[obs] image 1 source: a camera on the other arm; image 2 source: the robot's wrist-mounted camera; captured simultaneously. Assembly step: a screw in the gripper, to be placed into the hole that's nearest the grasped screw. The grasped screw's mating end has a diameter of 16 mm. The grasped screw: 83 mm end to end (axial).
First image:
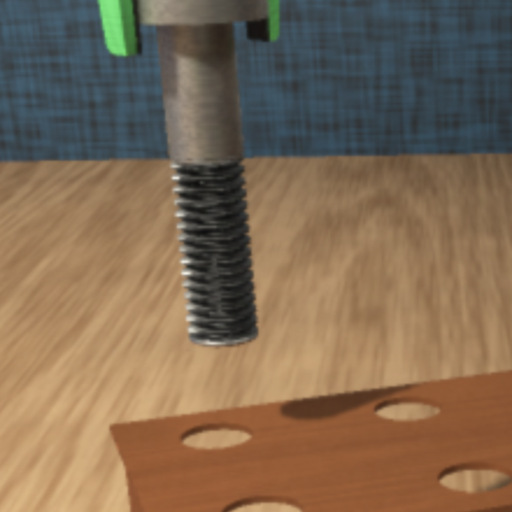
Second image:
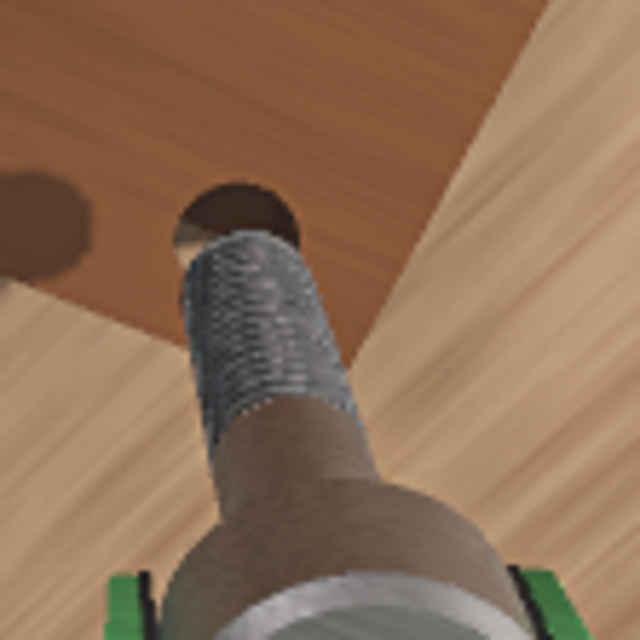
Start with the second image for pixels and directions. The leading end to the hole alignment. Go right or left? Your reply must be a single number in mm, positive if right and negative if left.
0

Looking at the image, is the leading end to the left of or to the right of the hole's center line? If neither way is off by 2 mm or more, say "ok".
ok

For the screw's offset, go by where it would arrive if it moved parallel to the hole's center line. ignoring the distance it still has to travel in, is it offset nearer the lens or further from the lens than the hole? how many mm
nearer the lens, 5 mm

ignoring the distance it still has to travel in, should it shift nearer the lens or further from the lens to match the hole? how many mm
further from the lens, 5 mm
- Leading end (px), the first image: [223, 337]
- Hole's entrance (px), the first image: [216, 435]
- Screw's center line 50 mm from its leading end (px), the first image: [202, 107]
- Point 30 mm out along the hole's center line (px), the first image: [204, 309]
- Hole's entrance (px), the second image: [236, 240]
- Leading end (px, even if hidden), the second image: [246, 289]
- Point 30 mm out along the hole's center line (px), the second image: [264, 345]
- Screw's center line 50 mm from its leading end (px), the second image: [306, 521]
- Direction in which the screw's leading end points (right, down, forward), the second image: [-0.01, -0.30, 0.96]
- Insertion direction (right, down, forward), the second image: [-0.01, -0.30, 0.96]
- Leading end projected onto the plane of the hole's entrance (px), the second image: [225, 210]
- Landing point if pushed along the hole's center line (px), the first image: [233, 438]

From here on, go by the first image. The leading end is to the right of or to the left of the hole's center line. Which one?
Right

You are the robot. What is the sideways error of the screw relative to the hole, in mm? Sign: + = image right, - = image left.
+4 mm
